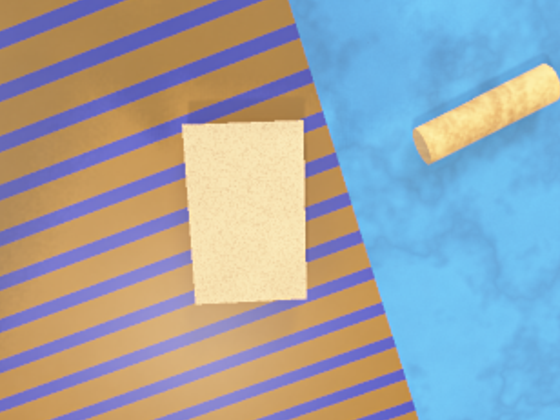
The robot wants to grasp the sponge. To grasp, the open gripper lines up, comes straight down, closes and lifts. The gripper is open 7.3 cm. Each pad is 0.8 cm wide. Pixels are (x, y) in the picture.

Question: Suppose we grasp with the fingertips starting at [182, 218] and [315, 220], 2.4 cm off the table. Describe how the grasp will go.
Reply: It's held firmly, and lifts cleanly.
